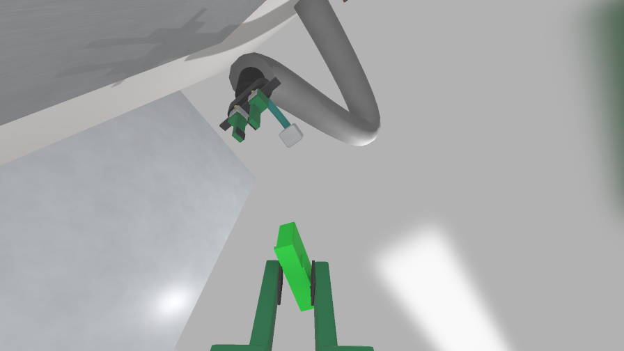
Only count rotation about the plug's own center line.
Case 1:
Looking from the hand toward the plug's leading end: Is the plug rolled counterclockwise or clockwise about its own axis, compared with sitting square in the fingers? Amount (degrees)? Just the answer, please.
Counterclockwise, 20 degrees
